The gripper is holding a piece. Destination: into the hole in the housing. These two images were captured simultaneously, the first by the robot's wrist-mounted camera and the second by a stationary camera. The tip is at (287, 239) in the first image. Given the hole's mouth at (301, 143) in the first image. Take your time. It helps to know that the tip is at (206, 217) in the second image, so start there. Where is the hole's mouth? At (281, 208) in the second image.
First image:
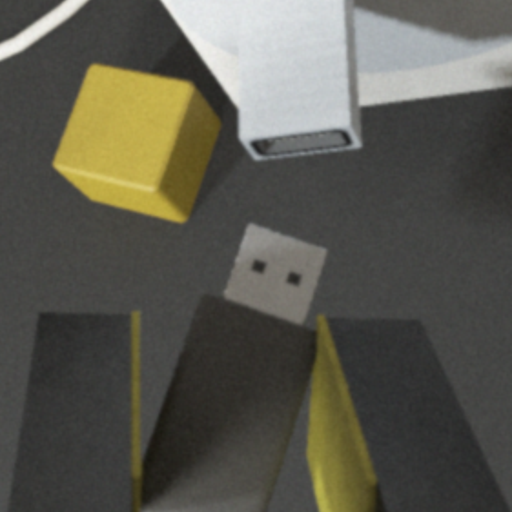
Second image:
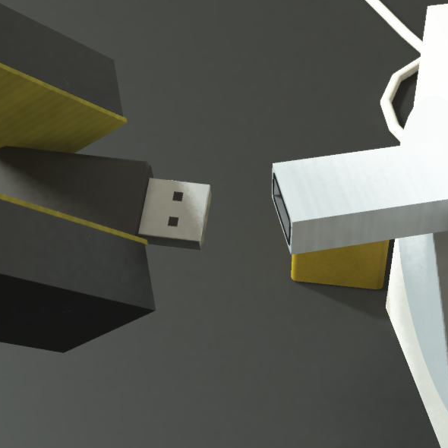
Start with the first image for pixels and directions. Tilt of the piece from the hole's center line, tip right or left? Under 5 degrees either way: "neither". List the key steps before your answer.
Tip at (287, 239)
30 mm back along its center line: (221, 434)
If it were straight, that would be at (294, 445)
The difference has a component of 73.3 px left
At about 7.23 px/mm, that's 73.3 / 7.23 = 10.1 mm
Its tail end leans asin(10.1 / 30) = 20° that way, so its tip points right
Answer: right

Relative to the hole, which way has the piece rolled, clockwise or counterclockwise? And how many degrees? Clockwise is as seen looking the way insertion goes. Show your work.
Across its tip, its midline runs from (248, 226) to (326, 253)
Matched to the hole, that would run from (249, 230) to (326, 249)
So it's rolled about 21° clockwise
Answer: clockwise, 21 degrees

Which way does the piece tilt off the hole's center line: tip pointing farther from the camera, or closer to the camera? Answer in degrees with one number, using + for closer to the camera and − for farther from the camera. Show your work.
If it were straight, the piece would be seen about 72° from end-on
It's seen about 76° from end-on
Its tail end leans 76 - 72 = 4° farther from the camera, so its tip points closer to the camera
Answer: 4

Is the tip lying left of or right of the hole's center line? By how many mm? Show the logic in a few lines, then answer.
Tip at (287, 239), hole at (301, 143)
Gap along the axis ≈ 13.9 mm
Pushed straight in, it lands at (284, 152)
Its miss has a component of 17.2 px left
Scale that way ≈ 6.81 px/mm
Offset = 17.2 / 6.81 = 2.5 mm
Answer: left, 2.5 mm

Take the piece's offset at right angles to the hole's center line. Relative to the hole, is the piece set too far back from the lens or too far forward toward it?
Too far back from the lens, 3.3 mm.
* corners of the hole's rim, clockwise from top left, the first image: (256, 142), (339, 131), (346, 144), (264, 153)
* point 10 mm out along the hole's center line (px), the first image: (303, 206)
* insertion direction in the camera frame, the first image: [0.03, -0.93, 0.36]
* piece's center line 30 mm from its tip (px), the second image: (51, 199)
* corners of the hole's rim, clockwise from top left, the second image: (274, 177), (289, 222), (288, 240), (274, 195)
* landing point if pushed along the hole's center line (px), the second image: (277, 207)
